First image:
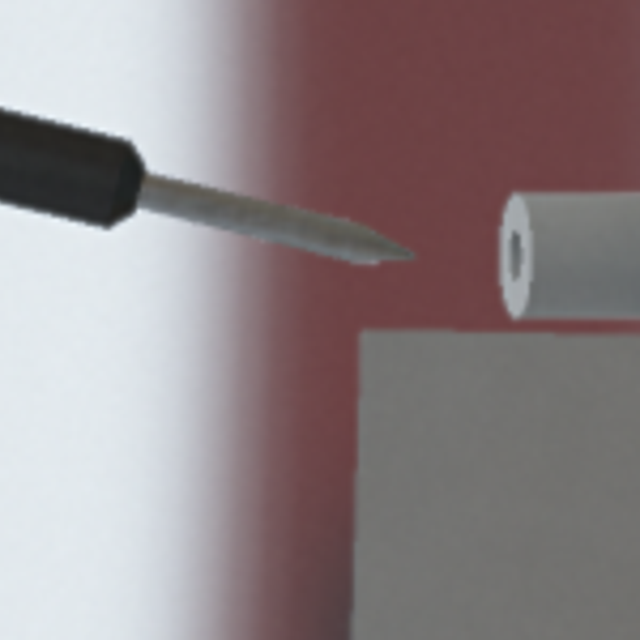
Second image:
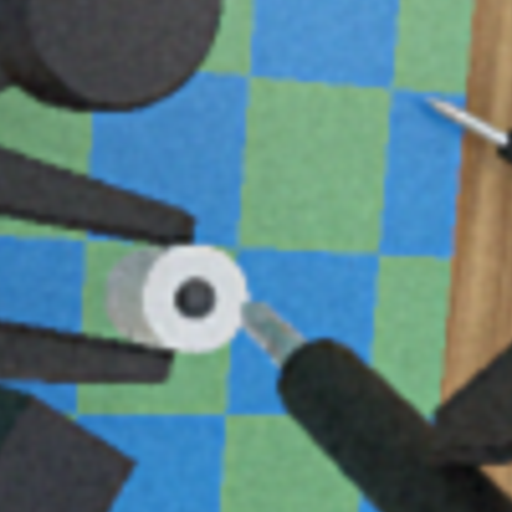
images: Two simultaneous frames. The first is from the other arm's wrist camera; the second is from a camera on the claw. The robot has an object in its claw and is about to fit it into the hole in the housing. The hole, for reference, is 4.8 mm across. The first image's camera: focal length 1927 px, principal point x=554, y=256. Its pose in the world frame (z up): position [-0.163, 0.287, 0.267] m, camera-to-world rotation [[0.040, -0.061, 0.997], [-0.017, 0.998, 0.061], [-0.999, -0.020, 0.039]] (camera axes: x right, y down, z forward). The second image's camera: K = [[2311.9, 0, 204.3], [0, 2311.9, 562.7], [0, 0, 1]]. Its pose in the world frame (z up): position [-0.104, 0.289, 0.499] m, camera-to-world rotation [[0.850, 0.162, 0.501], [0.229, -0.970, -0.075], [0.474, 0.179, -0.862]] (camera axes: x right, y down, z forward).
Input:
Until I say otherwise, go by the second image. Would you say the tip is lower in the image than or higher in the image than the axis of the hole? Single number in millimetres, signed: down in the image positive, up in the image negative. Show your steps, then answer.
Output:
Tip at x=242, y=303, hole at x=195, y=298
Gap along the axis ≈ 8.8 mm
Pushed straight in, it lands at x=226, y=303
Its miss has a component of 4.5 px down in the image
Scale that way ≈ 9.26 px/mm
Offset = 4.5 / 9.26 = 0.5 mm
So: 0.5
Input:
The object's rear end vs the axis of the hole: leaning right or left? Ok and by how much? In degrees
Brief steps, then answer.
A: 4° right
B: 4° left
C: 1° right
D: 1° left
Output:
Tip at x=242, y=303
50 mm back along its center line: x=396, y=458
If it were straight, that would be at x=363, y=310
The difference has a component of 39.9 px right
At about 11.41 px/mm, that's 39.9 / 11.41 = 3.5 mm
Its rear end leans asin(3.5 / 50) = 4° that way, so its tip points left
So: A
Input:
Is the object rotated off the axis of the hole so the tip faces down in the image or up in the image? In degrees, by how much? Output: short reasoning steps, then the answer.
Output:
Tip at x=242, y=303
50 mm back along its center line: x=396, y=458
If it were straight, that would be at x=363, y=310
The difference has a component of 149.7 px down in the image
At about 11.81 px/mm, that's 149.7 / 11.81 = 12.7 mm
Its rear end leans asin(12.7 / 50) = 15° that way, so its tip points up in the image
So: Up, 15°
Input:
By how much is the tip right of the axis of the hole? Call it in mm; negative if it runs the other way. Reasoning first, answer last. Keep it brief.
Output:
Tip at x=242, y=303, hole at x=195, y=298
Gap along the axis ≈ 8.8 mm
Pushed straight in, it lands at x=226, y=303
Its miss has a component of 30.8 px right
Scale that way ≈ 9.04 px/mm
Offset = 30.8 / 9.04 = 3.4 mm
So: 3.4
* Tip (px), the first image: x=414, y=257
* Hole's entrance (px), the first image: x=515, y=255
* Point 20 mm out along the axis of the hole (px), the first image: x=301, y=255
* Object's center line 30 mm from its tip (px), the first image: x=96, y=179
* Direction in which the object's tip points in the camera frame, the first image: [0.96, 0.24, 0.15]
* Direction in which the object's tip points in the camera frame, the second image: [-0.25, -0.37, 0.90]
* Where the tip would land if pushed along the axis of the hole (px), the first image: x=506, y=257
